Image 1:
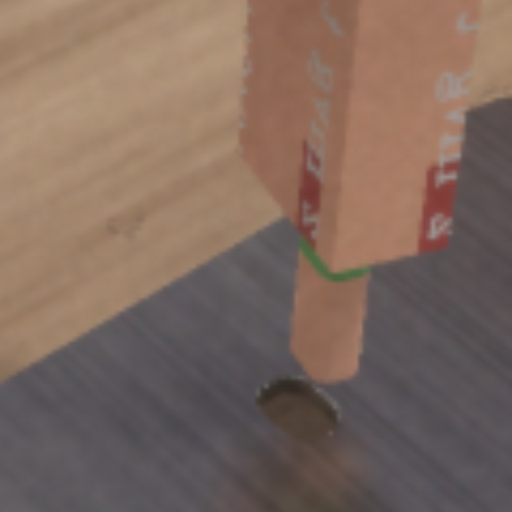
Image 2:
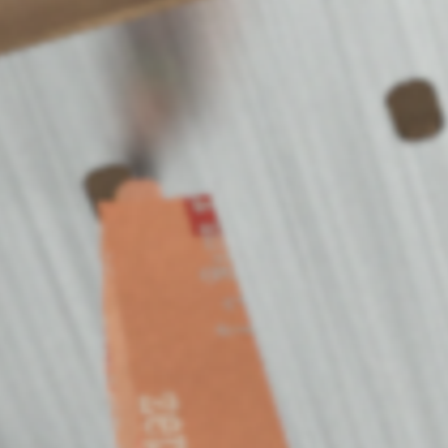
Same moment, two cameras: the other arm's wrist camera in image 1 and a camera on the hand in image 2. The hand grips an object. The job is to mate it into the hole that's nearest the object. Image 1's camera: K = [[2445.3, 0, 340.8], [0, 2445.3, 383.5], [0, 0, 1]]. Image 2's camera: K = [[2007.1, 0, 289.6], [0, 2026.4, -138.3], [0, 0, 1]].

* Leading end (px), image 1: [323, 359]
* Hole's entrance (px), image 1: [297, 407]
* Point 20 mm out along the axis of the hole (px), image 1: [306, 227]
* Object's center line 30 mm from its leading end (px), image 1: [357, 29]
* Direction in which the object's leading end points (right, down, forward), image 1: [-0.09, 0.77, 0.63]
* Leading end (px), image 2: [140, 208]
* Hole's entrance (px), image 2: [113, 196]
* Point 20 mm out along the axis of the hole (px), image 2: [109, 325]
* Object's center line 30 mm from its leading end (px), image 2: [178, 375]
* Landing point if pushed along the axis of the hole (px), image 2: [140, 187]
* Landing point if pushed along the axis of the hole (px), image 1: [321, 390]
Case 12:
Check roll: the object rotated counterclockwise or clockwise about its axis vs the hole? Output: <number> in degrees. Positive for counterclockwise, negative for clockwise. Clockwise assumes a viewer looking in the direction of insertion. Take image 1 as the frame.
-16.2
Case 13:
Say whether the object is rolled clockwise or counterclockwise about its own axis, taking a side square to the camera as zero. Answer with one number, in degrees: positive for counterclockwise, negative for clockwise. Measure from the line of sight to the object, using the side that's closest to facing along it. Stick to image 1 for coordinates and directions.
29.7
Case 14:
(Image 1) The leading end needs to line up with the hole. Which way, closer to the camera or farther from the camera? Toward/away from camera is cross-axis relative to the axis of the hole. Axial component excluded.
Closer
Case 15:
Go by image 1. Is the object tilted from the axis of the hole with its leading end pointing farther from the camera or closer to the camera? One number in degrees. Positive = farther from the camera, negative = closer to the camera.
-9.2
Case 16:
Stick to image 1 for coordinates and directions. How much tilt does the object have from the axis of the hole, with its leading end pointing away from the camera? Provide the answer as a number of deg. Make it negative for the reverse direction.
-9.2
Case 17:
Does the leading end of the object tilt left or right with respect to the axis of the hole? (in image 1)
Left
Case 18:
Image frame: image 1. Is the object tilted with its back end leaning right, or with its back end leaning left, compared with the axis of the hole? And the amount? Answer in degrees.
Right, 2.1 degrees
